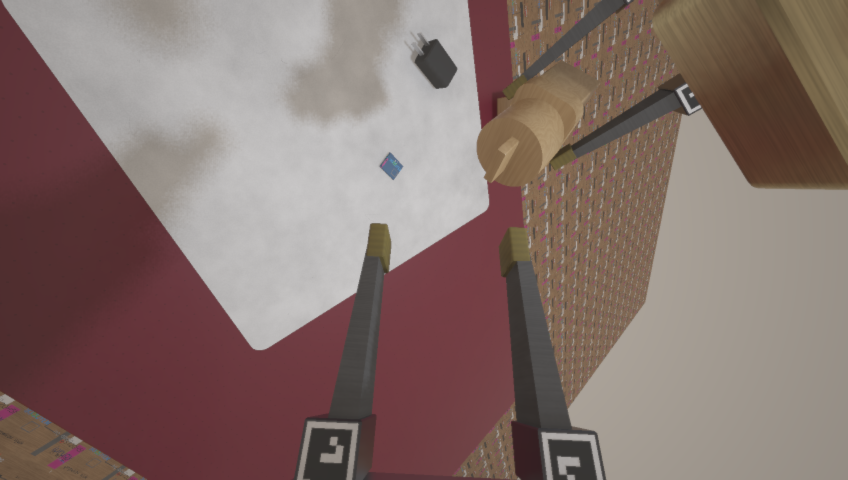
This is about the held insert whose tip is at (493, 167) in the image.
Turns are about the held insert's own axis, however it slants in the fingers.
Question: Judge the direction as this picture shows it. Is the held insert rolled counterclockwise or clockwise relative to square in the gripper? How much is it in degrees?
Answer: Counterclockwise, 26.3 deg
